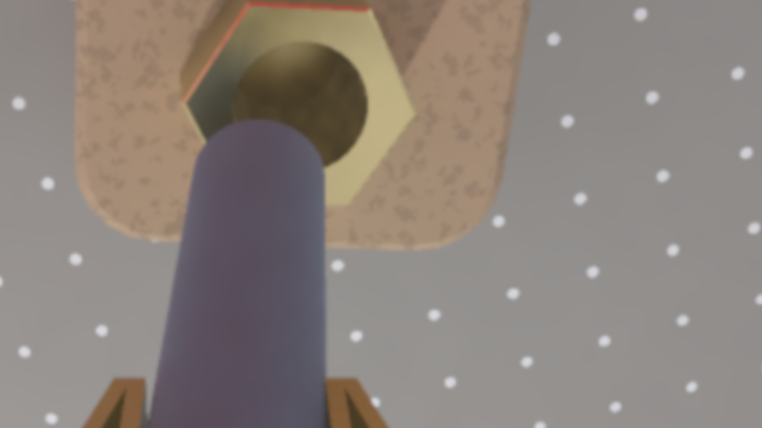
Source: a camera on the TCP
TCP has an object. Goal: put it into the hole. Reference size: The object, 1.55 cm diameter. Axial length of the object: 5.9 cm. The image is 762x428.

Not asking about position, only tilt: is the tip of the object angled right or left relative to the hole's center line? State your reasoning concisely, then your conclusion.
Tip at [258, 181]
30 mm back along its center line: [246, 317]
If it were straight, that would be at [279, 289]
The difference has a component of 39.5 px left
At about 10.26 px/mm, that's 39.5 / 10.26 = 3.8 mm
Its tail end leans asin(3.8 / 30) = 7° that way, so its tip points right
Answer: right
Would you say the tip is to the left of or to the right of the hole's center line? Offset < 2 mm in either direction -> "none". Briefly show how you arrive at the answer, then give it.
Tip at [258, 181], hole at [300, 109]
Gap along the axis ≈ 8.4 mm
Pushed straight in, it lands at [254, 157]
Its miss has a component of 56.8 px left
Scale that way ≈ 8.29 px/mm
Offset = 56.8 / 8.29 = 6.9 mm
Answer: left
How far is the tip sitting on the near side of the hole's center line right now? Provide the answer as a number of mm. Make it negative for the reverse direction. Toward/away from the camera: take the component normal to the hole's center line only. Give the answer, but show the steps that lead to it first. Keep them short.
Tip at [258, 181], hole at [300, 109]
Gap along the axis ≈ 8.4 mm
Pushed straight in, it lands at [254, 157]
Its miss has a component of 34.6 px to the far side
Scale that way ≈ 7.91 px/mm
Offset = 34.6 / 7.91 = 4.4 mm
Answer: -4.4
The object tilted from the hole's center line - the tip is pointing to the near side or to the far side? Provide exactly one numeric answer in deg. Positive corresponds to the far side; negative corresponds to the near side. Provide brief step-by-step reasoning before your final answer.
Tip at [258, 181]
30 mm back along its center line: [246, 317]
If it were straight, that would be at [279, 289]
The difference has a component of 20.7 px to the far side
At about 9.26 px/mm, that's 20.7 / 9.26 = 2.2 mm
Its tail end leans asin(2.2 / 30) = 4° that way, so its tip points to the near side
Answer: -4
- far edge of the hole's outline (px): [315, 171]
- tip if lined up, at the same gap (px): [307, 131]
